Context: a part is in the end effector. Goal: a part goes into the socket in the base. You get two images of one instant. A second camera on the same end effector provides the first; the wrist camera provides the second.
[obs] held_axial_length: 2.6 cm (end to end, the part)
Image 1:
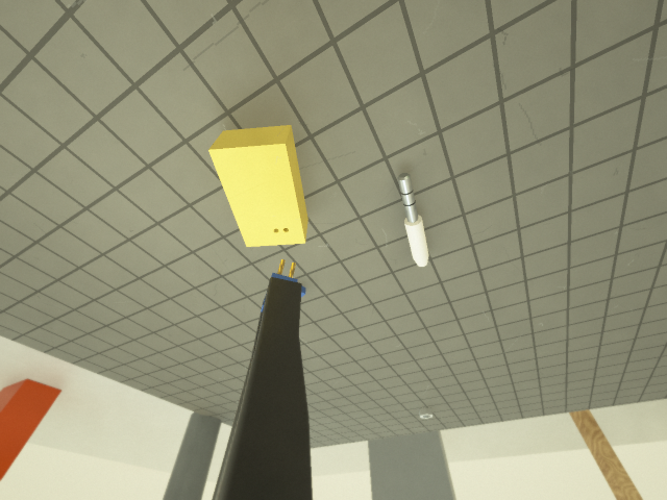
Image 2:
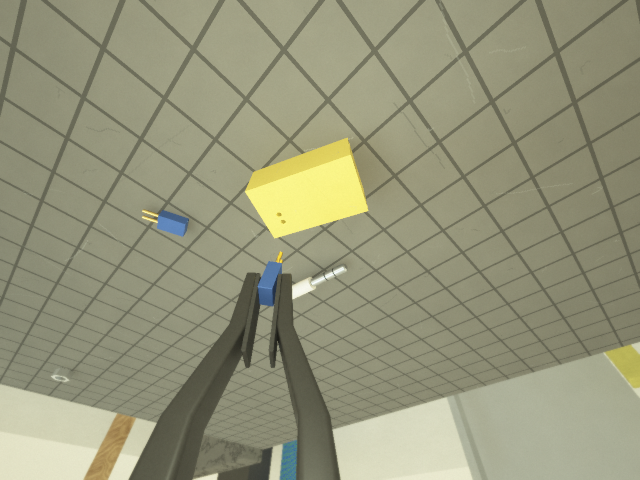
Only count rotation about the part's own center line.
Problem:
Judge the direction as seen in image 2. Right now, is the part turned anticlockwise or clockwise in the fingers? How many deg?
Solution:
0°
